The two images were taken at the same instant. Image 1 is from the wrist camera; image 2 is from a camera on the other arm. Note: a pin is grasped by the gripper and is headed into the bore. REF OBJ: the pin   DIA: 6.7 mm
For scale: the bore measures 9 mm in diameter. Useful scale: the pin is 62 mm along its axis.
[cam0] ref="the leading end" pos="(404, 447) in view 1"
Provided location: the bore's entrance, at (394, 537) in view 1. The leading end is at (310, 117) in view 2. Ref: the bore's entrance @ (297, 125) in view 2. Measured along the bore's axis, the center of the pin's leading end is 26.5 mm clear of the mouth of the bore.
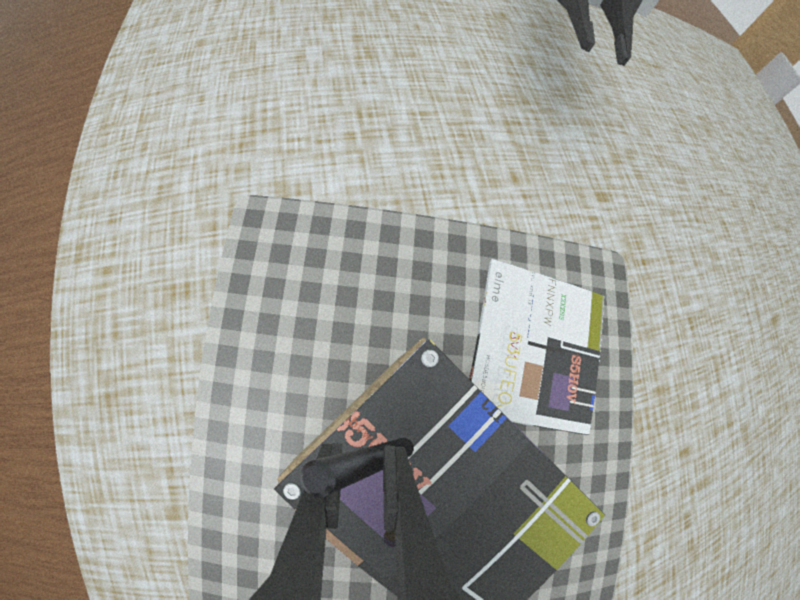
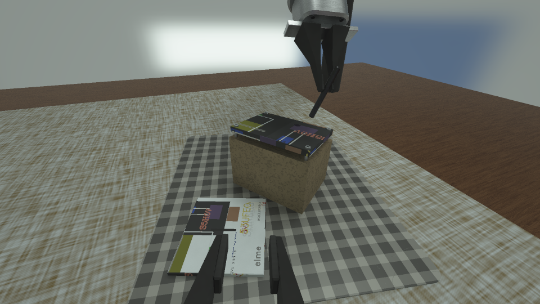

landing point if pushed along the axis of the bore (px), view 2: (307, 137)
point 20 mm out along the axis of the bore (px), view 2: (299, 111)

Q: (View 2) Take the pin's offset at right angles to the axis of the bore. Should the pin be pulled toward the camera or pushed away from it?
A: pushed

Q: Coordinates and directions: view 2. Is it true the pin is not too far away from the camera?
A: Yes
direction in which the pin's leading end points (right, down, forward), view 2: [-0.40, 0.82, 0.42]

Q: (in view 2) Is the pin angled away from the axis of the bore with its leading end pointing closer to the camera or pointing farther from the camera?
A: closer

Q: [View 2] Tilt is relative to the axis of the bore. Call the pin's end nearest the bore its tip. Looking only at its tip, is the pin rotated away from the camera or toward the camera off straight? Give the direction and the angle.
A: Toward the camera, 4°
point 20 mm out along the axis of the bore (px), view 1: (399, 558)
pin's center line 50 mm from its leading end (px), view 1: (341, 470)
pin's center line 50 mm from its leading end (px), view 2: (332, 77)

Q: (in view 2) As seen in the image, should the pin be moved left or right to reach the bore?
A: Left

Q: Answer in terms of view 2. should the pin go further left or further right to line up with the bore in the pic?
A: further left
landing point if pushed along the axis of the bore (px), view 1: (397, 436)

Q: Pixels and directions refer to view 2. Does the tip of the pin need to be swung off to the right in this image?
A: Yes.

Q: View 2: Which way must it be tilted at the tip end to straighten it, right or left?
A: right
